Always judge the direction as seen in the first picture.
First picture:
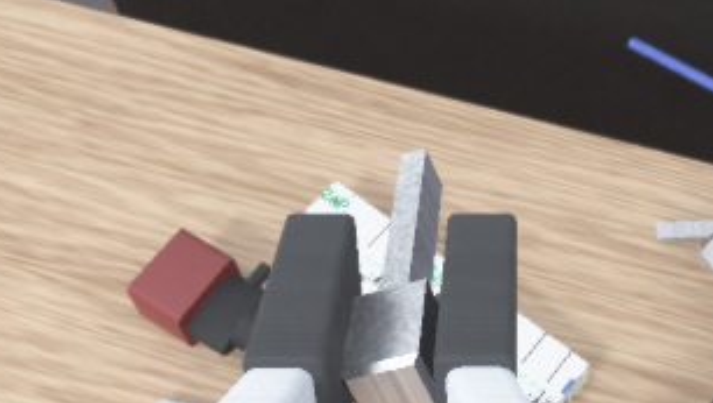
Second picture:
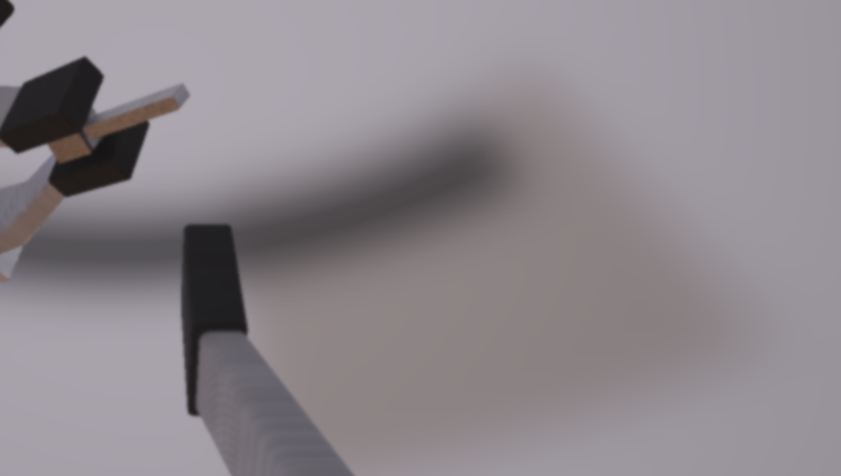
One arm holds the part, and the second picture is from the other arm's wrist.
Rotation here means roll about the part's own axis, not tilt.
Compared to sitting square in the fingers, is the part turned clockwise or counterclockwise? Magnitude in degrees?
Counterclockwise, 18.1°
